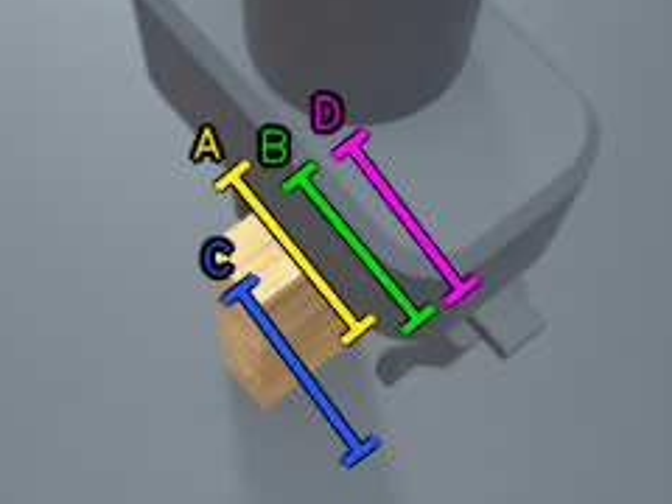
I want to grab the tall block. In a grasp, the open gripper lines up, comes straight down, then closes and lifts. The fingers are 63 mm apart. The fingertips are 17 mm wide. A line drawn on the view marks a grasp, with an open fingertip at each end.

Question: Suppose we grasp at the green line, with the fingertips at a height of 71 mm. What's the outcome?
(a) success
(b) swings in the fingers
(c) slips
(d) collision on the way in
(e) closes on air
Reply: a
